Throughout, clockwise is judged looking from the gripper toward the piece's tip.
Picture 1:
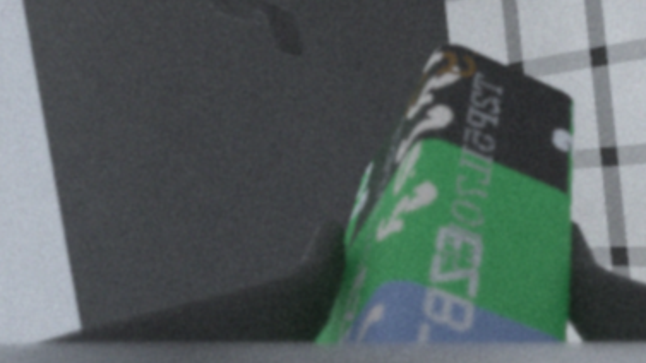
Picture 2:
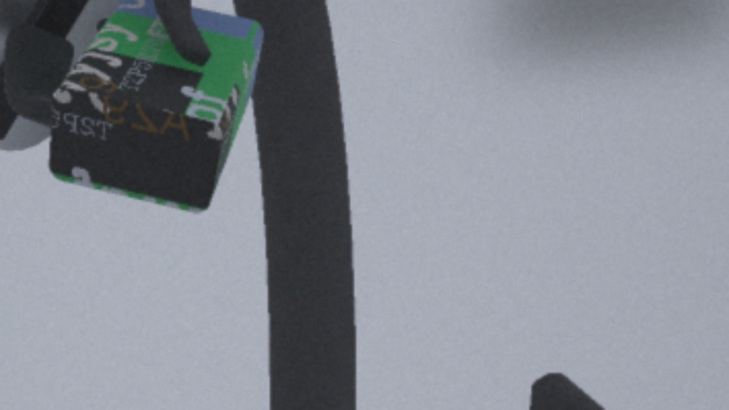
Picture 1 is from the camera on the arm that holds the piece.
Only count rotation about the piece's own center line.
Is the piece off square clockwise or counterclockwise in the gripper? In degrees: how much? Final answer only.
Clockwise, 24.6°
